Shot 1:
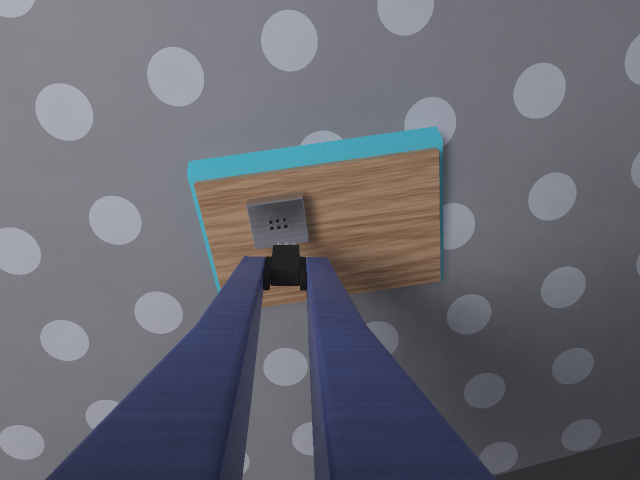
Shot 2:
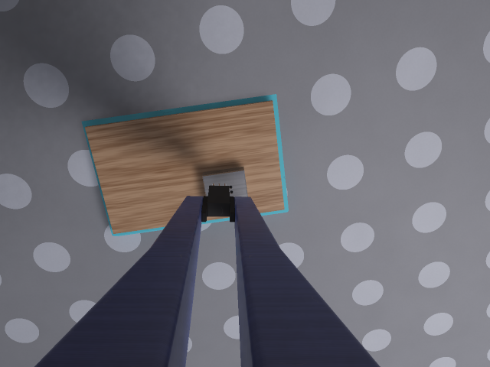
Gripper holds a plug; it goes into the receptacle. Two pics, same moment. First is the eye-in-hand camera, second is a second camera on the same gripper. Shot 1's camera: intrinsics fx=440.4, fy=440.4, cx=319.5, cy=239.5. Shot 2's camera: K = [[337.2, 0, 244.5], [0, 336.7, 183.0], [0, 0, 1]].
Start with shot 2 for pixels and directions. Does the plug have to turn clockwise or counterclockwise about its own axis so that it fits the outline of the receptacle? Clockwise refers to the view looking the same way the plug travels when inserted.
Counterclockwise

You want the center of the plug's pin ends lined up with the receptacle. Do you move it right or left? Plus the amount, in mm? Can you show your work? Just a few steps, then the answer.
Tip at (219, 187), receptacle at (225, 190)
Gap along the axis ≈ 9.4 mm
Pushed straight in, it lands at (219, 181)
Its miss has a component of 6.6 px left
Scale that way ≈ 2.08 px/mm
Offset = 6.6 / 2.08 = 3.2 mm
Final answer: Right, 3.2 mm

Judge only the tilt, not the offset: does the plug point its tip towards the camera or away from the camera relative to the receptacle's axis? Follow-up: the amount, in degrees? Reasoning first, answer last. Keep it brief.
If it were straight, the plug would be seen about 17° from end-on
It's seen about 21° from end-on
Its back end leans 21 - 17 = 4° away from the camera, so its tip points towards the camera
Final answer: Towards, 4°

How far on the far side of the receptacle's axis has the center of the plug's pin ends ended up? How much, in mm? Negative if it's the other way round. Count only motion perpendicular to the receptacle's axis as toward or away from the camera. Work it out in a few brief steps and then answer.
Shot 2: tip at (219, 187), receptacle at (225, 190)
Shot 1: tip at (286, 246), receptacle at (278, 224)
Let g be the gap along the axis, d the offset away from shot 2's camera, and s the offset to the right in shot 2
s ≈ -3.1 mm
In shot 2 it looks -1.4 mm out along the axis: 0.29 g + 0.96 d + 0.03 s = -1.4
In shot 1 it looks 7.6 mm out along the axis: 0.38 g - 0.92 d - 0.01 s = 7.6
Solving: g = 9.6 mm, d = -4.3 mm
Final answer: -4.3

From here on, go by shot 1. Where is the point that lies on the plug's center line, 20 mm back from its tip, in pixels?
(285, 270)

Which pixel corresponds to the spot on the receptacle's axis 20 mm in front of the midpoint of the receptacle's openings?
(277, 248)

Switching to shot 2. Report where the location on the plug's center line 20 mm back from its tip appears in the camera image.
(218, 205)

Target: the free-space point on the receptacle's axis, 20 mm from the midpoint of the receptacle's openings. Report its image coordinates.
(225, 204)

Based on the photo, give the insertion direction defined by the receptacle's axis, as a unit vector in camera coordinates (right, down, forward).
[-0.04, -0.28, 0.96]

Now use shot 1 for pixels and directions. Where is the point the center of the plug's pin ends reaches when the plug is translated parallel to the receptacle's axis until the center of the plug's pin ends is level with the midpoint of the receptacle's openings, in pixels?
(286, 235)
